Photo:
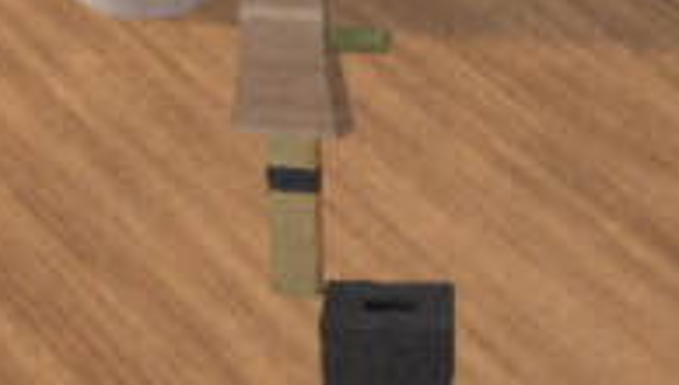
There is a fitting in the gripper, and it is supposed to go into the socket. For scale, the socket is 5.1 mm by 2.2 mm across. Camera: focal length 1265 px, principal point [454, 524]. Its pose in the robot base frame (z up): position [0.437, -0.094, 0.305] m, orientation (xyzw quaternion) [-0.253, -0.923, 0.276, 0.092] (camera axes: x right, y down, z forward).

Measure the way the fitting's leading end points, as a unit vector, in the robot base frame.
[0.25, 0.41, -0.88]
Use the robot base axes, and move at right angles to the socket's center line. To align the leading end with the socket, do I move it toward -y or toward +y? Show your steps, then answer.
Move to the right ≈ 8.9 mm, along [-0.89, 0.45, -0.02]
Move away from the viewer ≈ -1.7 mm, along [-0.42, -0.85, -0.33]
y: 8.9 × 0.45 + -1.7 × -0.85 = 5.4 mm
Answer: +y
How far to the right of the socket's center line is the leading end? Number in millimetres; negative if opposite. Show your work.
Leading end at [298, 294], socket at [388, 304]
Gap along the axis ≈ 0.4 mm
Pushed straight in, it lands at [298, 298]
Its miss has a component of 89.7 px to the left
Scale that way ≈ 10.12 px/mm
Offset = 89.7 / 10.12 = 8.9 mm
Answer: -8.9
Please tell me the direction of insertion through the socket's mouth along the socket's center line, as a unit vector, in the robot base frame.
[0.16, 0.28, -0.95]
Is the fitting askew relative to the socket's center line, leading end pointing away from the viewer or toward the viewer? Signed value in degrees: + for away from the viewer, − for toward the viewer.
-9
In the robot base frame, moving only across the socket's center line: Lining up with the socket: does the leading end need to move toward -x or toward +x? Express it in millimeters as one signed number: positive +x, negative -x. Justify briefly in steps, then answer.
Move to the right ≈ 8.9 mm, along [-0.89, 0.45, -0.02]
Move away from the viewer ≈ -1.7 mm, along [-0.42, -0.85, -0.33]
x: 8.9 × -0.89 + -1.7 × -0.42 = -7.2 mm
Answer: -7.2
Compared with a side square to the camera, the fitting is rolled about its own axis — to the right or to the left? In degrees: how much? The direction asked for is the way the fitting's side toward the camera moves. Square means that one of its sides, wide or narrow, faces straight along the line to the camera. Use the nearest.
Can't tell exactly from this view: somewhere between 35° left and 1° left. I'd look again from closer, or from another side.
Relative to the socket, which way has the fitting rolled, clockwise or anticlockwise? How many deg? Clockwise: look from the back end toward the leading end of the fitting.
Unclear from this view: somewhere between 25° clockwise and 9° anticlockwise. A closer look or another angle would help.
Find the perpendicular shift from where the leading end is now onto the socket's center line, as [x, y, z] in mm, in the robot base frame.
[-7.2, 5.5, 0.4]
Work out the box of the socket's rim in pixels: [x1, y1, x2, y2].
[362, 298, 414, 310]
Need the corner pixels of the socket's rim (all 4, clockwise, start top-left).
[363, 298], [414, 299], [414, 310], [362, 309]
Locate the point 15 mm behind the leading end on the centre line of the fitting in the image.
[293, 139]
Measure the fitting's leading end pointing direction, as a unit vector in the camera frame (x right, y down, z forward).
[-0.03, 0.88, 0.47]
